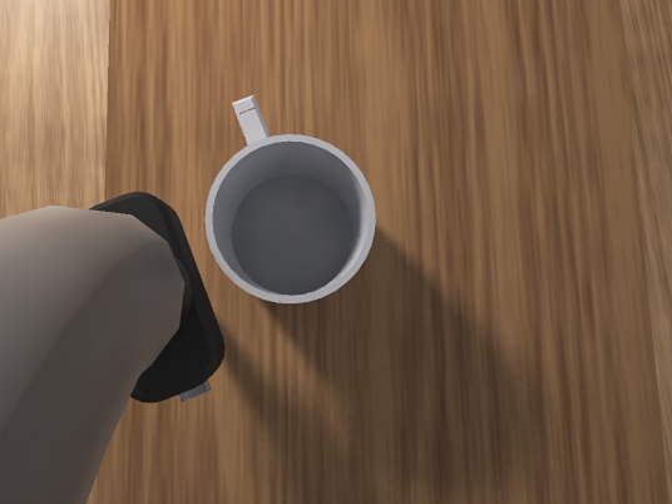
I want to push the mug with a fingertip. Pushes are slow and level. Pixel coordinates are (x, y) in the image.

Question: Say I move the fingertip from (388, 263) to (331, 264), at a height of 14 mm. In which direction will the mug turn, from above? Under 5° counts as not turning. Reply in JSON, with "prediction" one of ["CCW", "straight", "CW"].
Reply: {"prediction": "CW"}
